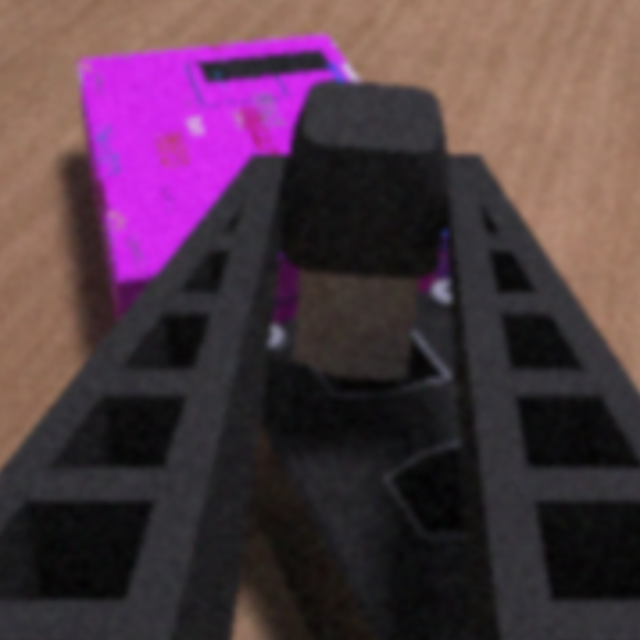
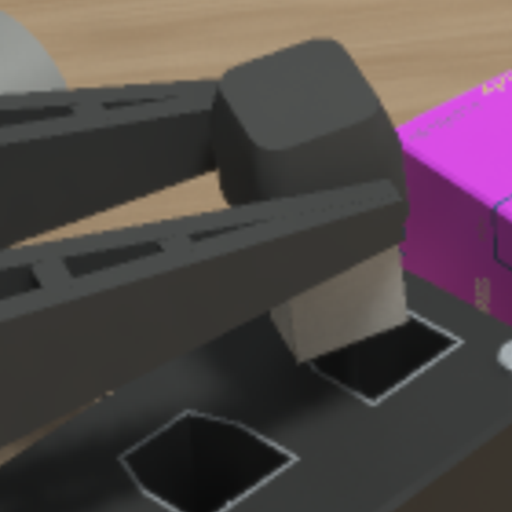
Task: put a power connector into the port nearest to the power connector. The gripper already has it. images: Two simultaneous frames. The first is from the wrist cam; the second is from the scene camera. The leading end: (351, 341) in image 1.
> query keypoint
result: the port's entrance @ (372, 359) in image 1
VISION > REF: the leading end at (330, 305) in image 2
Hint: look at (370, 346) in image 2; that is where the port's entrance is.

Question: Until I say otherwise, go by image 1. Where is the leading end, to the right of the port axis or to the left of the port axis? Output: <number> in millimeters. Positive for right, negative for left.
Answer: -3
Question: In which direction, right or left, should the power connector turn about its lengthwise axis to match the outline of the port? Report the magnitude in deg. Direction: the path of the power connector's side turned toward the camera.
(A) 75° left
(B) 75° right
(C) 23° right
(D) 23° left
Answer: C
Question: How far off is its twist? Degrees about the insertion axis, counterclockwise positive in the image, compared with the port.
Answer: -23
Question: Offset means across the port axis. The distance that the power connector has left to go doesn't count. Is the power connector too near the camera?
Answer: Yes
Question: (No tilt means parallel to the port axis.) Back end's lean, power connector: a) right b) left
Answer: a
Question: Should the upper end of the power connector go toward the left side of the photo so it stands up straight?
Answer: Yes
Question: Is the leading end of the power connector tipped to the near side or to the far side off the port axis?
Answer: Far side
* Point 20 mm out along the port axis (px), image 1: (371, 232)
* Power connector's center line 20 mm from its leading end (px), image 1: (363, 217)
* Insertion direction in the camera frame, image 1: [0.00, 0.89, 0.46]
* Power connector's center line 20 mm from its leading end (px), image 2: (312, 186)
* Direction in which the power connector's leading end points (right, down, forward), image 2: [0.04, 0.70, 0.72]
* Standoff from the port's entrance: 6 mm
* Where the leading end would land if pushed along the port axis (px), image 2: (332, 342)
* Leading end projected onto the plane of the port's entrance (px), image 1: (351, 376)
